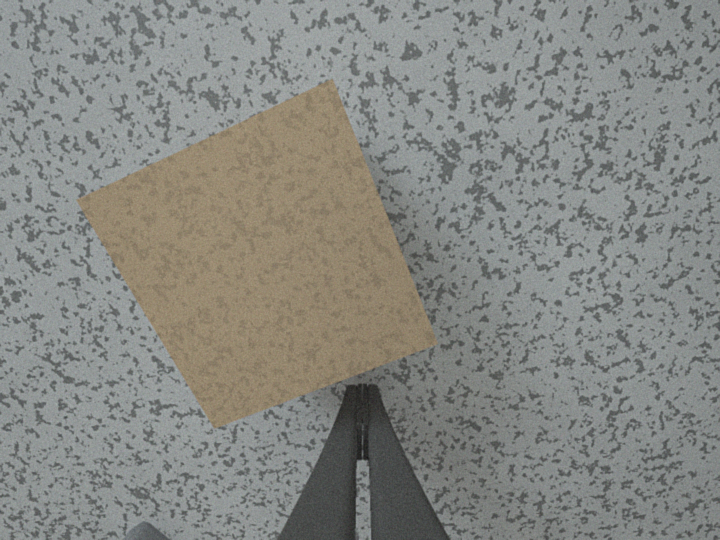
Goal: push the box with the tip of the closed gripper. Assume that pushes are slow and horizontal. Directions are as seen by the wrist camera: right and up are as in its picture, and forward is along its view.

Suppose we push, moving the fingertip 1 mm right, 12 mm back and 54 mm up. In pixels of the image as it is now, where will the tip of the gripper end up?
(365, 276)

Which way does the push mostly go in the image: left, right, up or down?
up

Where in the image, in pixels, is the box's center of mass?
(286, 258)

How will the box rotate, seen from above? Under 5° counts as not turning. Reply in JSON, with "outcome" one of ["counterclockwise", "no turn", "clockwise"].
{"outcome": "counterclockwise"}

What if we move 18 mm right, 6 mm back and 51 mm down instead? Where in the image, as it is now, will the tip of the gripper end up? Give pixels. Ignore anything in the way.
(403, 525)
